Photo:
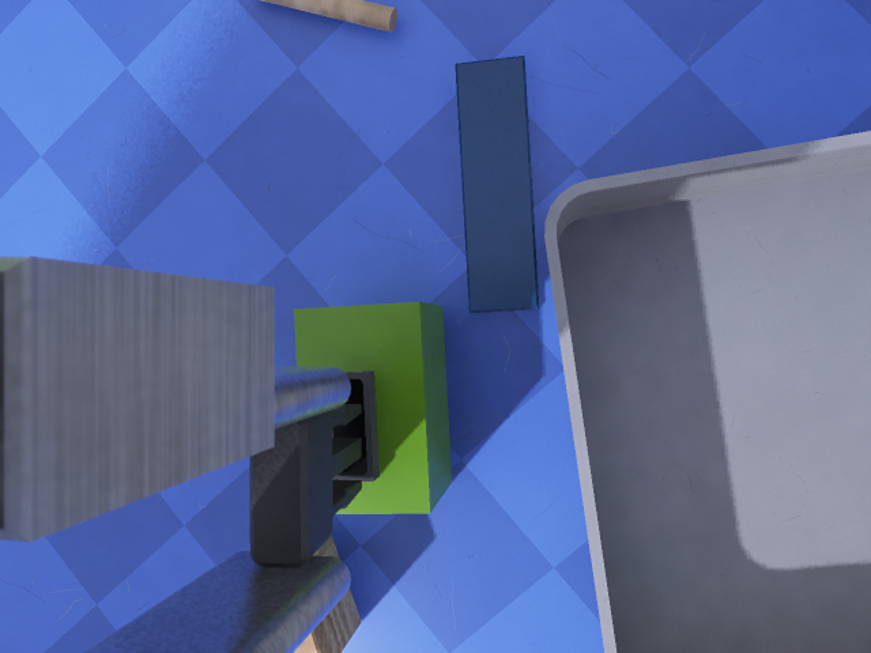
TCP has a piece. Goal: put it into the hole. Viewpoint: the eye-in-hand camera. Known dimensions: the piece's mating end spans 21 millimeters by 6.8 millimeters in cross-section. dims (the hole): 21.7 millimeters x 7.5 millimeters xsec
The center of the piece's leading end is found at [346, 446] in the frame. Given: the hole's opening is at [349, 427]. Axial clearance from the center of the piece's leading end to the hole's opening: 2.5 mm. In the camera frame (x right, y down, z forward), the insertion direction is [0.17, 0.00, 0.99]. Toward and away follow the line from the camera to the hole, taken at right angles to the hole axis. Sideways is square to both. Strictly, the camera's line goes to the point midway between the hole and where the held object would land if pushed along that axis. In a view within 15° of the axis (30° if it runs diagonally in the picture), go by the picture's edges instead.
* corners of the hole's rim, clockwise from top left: [330, 379], [362, 378], [367, 475], [335, 475]
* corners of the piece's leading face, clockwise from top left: [331, 403], [361, 404], [362, 489], [332, 489]
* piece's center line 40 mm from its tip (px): [285, 485]
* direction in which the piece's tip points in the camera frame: [0.13, 0.00, 0.99]
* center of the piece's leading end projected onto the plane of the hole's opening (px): [349, 445]
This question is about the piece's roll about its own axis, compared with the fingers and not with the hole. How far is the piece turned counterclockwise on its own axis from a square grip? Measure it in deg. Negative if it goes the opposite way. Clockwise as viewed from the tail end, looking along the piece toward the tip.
0
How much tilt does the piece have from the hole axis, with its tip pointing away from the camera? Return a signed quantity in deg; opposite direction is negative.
2
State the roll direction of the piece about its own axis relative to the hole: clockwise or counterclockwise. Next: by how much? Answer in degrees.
clockwise, 3 degrees
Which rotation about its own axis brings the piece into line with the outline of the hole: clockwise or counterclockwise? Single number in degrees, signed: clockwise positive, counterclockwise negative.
-3
